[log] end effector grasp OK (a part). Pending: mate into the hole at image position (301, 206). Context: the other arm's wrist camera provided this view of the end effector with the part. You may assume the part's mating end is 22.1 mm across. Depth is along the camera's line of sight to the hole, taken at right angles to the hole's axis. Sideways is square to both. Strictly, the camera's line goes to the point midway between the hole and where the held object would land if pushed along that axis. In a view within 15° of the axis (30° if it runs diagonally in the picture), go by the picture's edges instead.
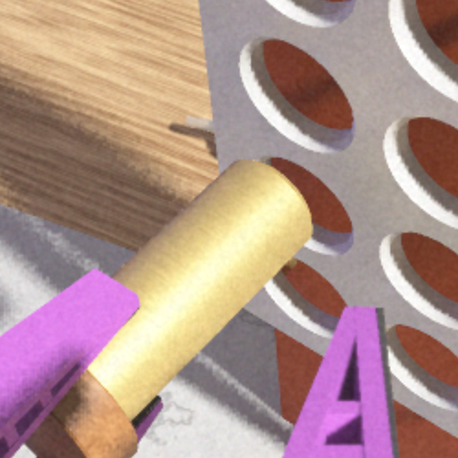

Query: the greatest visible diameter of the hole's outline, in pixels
115 px

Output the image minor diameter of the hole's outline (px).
56 px

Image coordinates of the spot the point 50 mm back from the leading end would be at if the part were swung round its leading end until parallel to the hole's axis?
(113, 369)

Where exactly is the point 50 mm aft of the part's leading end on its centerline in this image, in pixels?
(105, 363)

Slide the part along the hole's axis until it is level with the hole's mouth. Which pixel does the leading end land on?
(316, 152)

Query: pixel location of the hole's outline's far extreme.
(282, 226)

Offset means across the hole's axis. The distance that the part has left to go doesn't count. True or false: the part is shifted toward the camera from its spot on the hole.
True

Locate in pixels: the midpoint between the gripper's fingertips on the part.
(131, 341)

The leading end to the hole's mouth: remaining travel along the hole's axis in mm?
14.4 mm

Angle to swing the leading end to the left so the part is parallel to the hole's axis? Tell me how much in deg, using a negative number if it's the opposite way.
2

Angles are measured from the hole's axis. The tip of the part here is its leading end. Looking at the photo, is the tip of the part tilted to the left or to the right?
To the right.

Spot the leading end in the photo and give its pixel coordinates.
(275, 197)

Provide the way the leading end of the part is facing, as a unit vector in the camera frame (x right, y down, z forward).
[0.62, -0.64, 0.45]

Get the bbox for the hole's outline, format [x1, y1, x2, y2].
[255, 161, 347, 249]

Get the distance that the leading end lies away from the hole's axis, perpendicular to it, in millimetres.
22.3 mm
